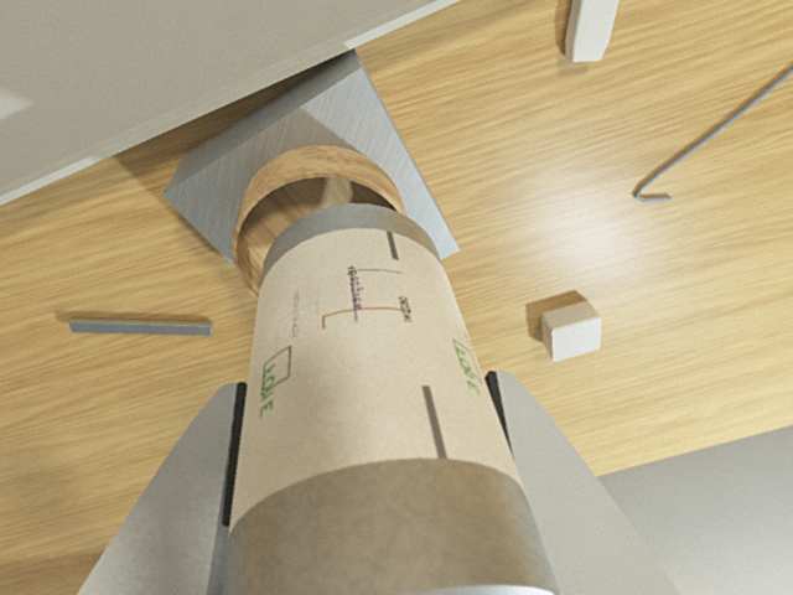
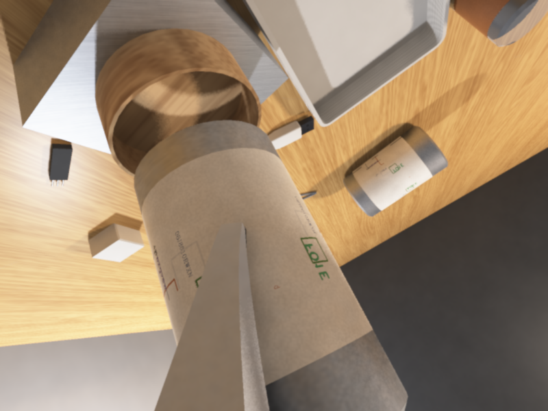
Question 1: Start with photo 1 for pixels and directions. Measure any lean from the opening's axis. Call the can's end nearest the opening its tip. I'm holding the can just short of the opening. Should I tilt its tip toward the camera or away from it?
Away from the camera.

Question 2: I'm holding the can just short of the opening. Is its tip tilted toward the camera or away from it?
Toward the camera.

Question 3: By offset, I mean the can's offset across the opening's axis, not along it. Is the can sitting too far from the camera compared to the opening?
Yes

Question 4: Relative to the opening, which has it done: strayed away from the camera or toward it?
away

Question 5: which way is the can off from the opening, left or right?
right
